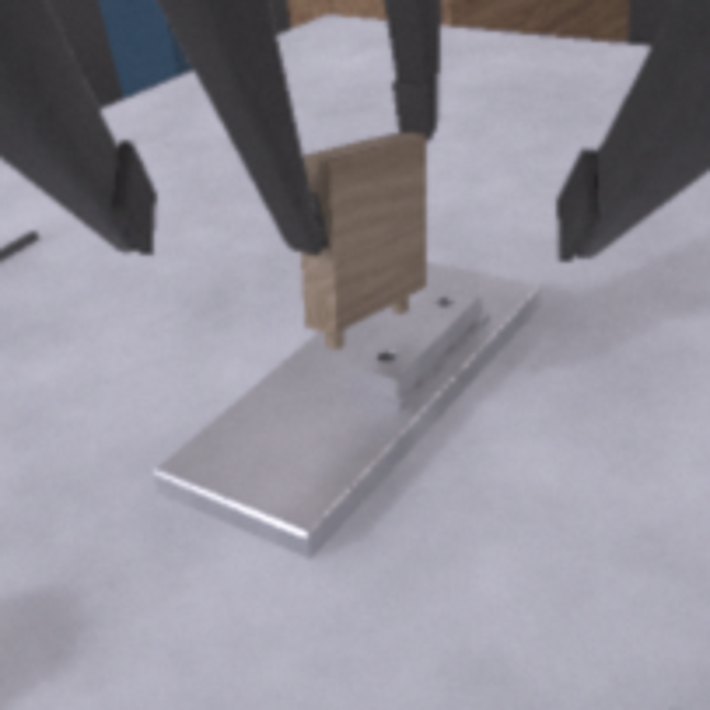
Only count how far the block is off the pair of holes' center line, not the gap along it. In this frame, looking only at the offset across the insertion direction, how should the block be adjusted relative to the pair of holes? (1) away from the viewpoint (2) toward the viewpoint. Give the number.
1
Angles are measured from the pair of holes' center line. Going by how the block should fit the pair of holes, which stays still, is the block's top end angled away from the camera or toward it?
The top end is angled 13 degrees away from the camera.
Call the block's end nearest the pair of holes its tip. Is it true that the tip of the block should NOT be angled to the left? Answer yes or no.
yes
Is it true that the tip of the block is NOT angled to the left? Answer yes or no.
no
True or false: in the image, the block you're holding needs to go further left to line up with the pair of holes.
False
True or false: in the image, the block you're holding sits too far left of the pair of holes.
True
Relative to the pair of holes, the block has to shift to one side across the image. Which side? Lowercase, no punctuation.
right
